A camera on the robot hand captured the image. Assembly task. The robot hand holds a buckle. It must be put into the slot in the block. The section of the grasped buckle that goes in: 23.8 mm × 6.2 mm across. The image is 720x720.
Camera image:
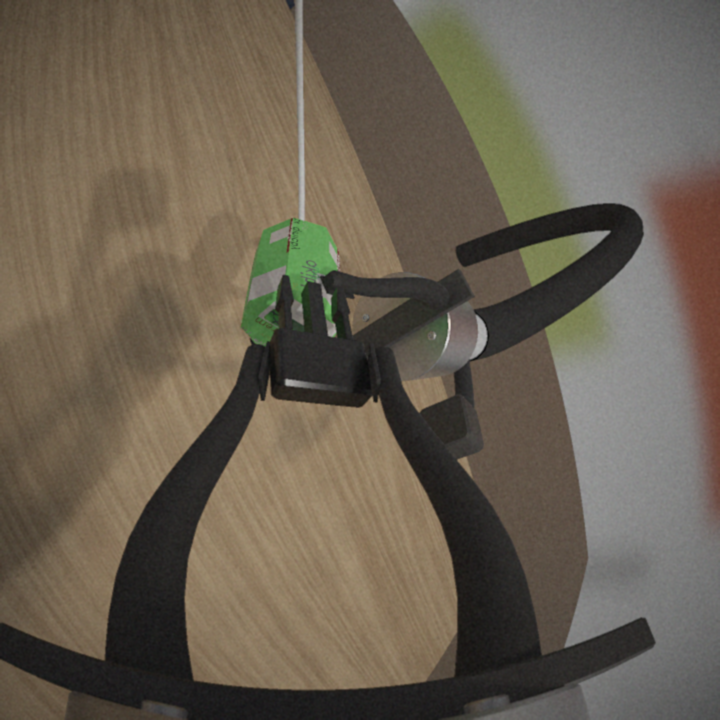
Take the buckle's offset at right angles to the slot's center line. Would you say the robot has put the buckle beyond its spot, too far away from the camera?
No
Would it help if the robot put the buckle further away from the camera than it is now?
Yes
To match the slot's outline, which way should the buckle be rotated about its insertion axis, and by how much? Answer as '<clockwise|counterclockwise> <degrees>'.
clockwise 21
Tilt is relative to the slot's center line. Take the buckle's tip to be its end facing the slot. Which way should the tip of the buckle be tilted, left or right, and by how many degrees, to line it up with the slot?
Right, 6 degrees
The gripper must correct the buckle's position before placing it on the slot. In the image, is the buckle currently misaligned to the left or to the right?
To the right
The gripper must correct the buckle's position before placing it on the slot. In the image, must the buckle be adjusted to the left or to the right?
To the left
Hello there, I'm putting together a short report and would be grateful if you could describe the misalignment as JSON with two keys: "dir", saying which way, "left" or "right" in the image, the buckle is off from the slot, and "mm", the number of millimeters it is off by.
{"dir": "right", "mm": 5.1}
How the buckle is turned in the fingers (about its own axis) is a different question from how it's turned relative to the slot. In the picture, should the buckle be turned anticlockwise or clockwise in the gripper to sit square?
anticlockwise
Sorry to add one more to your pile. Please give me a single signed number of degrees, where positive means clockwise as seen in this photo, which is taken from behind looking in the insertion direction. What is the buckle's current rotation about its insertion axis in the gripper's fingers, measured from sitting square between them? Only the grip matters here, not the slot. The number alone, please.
21
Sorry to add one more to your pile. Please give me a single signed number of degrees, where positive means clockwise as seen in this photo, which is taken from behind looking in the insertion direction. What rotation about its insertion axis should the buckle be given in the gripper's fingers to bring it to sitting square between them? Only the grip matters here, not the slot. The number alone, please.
-21
